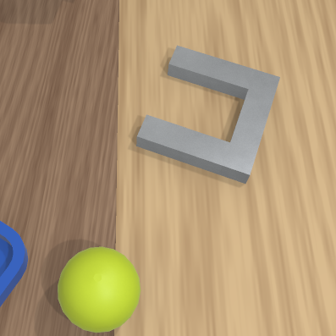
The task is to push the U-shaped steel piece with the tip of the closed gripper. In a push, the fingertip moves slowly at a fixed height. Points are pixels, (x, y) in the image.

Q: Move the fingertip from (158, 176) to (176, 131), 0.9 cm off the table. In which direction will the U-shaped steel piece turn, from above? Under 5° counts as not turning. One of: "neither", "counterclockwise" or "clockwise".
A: clockwise

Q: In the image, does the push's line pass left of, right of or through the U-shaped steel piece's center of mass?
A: Left of it

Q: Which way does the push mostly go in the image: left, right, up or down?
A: up
